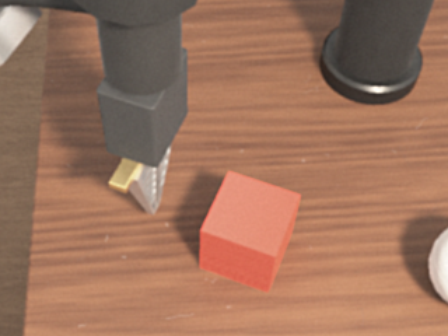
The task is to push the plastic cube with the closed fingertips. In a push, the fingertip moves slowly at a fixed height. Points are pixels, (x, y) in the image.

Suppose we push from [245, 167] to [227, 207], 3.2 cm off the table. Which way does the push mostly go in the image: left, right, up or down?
down

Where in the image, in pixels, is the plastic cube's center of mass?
[248, 232]

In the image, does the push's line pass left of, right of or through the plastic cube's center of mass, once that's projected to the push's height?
Left of it

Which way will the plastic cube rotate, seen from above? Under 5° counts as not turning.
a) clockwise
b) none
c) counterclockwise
c
